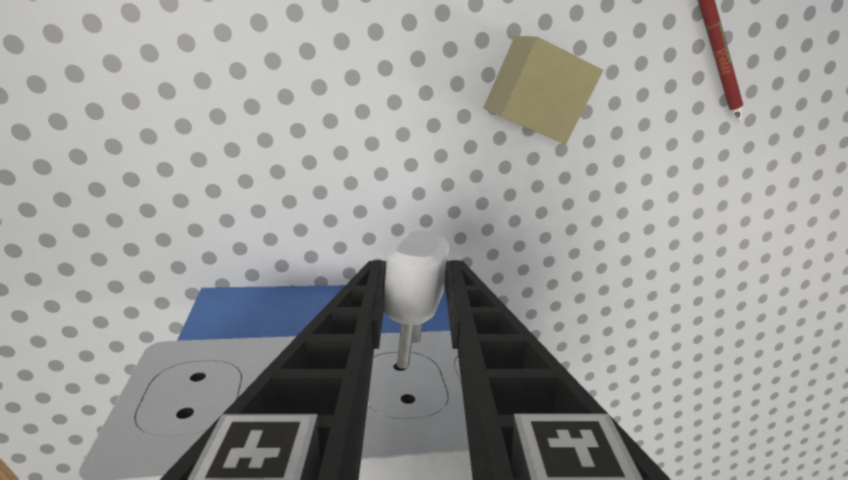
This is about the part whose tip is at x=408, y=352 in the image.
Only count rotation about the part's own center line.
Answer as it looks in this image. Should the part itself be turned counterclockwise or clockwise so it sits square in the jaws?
Counterclockwise
